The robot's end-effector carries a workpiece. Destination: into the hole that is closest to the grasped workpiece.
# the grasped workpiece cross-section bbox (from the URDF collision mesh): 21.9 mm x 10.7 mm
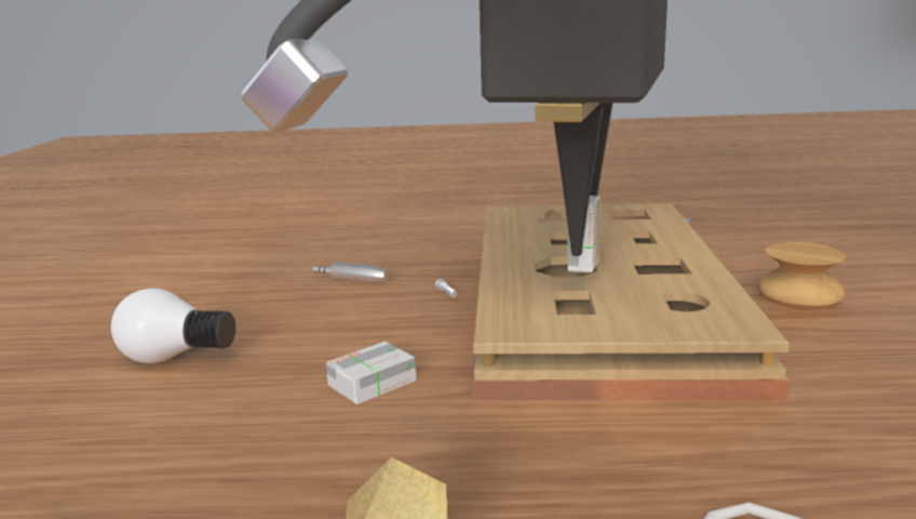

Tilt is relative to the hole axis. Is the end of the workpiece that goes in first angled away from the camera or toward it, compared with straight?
toward

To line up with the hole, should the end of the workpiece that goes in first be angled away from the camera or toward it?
away

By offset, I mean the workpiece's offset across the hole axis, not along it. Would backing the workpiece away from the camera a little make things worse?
Yes

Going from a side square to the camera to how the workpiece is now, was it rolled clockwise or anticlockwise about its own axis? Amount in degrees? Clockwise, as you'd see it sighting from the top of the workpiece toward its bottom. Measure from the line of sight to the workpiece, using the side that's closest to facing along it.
8 degrees clockwise

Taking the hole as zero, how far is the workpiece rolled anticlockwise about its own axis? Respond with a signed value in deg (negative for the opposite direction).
-14

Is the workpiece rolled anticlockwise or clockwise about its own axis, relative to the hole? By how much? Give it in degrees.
14 degrees clockwise

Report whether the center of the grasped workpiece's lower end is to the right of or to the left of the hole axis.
Right

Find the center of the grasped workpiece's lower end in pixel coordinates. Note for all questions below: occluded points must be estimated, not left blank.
[583, 266]

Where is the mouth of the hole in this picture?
[573, 302]

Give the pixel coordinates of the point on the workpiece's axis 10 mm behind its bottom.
[584, 245]

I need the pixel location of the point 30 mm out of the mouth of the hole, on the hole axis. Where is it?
[574, 237]

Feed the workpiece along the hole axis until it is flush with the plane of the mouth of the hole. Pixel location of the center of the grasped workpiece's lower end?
[583, 290]

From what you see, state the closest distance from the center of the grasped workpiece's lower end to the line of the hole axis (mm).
16
